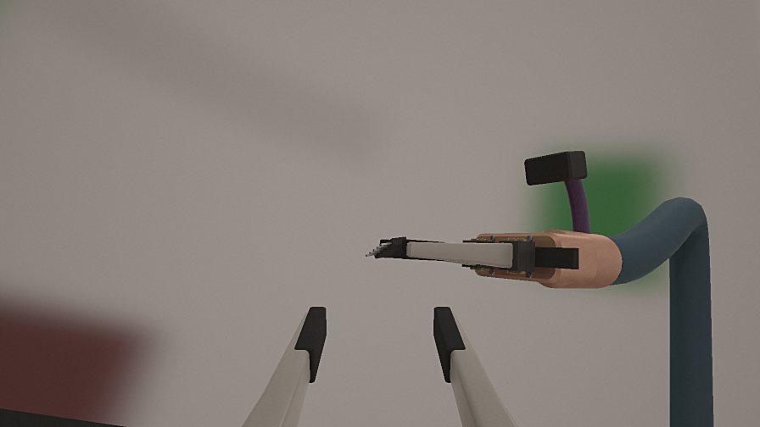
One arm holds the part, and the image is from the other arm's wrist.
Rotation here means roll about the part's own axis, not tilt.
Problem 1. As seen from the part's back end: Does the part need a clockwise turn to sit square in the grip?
no
